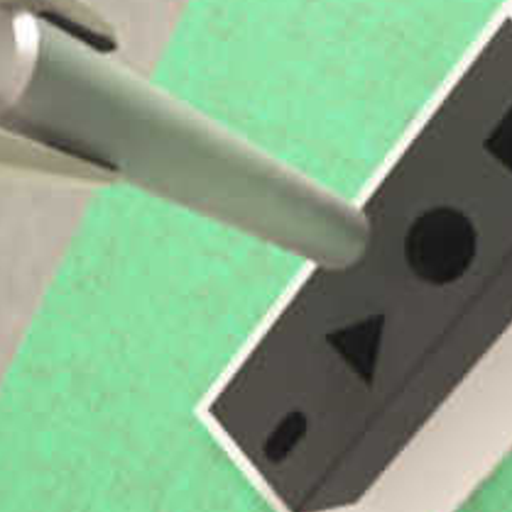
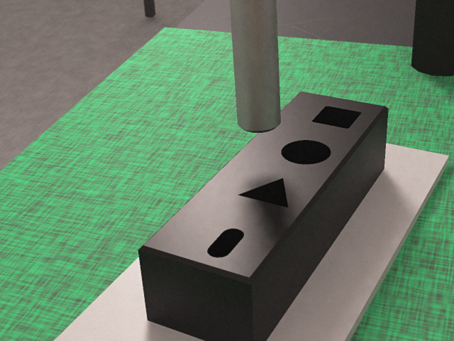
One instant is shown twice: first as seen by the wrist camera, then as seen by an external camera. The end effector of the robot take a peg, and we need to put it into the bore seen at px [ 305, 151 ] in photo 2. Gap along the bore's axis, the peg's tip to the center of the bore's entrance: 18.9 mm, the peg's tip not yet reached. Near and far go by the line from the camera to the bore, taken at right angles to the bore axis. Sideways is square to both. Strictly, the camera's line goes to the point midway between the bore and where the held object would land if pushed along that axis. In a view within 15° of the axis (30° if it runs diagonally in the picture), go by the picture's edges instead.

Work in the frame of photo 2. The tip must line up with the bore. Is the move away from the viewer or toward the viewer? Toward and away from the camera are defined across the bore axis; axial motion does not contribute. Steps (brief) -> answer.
Photo 2: tip at [259, 125], bore at [305, 151]
Photo 1: tip at [342, 237], bore at [439, 245]
Let g be the gap along the axis, d the offset away from photo 2's camera, and s the offset to the right in photo 2
s ≈ -23.1 mm
In photo 2 it looks 12.7 mm out along the axis: 0.87 g + 0.49 d + 0.02 s = 12.7
In photo 1 it looks 10.0 mm across the axis (down is positive): -0.99 d - 0.14 s = 10.0
Solving: g = 19.0 mm, d = -6.8 mm
Answer: away
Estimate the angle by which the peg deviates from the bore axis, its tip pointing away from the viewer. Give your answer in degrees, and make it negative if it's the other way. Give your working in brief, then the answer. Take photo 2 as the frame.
If it were straight, the peg would be seen about 63° from end-on
It's seen about 67° from end-on
Its rear end leans 67 - 63 = 4° away from the viewer, so its tip points toward the viewer
Answer: -4
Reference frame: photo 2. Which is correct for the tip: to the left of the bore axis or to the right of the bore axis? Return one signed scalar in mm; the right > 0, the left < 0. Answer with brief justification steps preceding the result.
Tip at [259, 125], bore at [305, 151]
Gap along the axis ≈ 18.9 mm
Pushed straight in, it lands at [260, 159]
Its miss has a component of 45.7 px to the left
Scale that way ≈ 1.98 px/mm
Offset = 45.7 / 1.98 = 23.1 mm
Answer: -23.1
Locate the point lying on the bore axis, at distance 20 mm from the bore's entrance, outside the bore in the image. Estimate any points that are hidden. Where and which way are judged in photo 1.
[410, 232]
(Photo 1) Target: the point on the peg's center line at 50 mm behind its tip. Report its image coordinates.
[230, 181]
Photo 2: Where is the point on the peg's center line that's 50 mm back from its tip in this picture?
[254, 26]
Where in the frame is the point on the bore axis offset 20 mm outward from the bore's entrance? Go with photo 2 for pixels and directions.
[306, 116]
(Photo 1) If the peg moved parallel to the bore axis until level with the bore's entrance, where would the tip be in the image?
[373, 249]
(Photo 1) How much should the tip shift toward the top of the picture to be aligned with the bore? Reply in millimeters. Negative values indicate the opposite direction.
9.1
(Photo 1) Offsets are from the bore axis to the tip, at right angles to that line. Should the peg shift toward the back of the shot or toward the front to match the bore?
Toward the front
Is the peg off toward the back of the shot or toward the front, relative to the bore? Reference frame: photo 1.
Toward the back
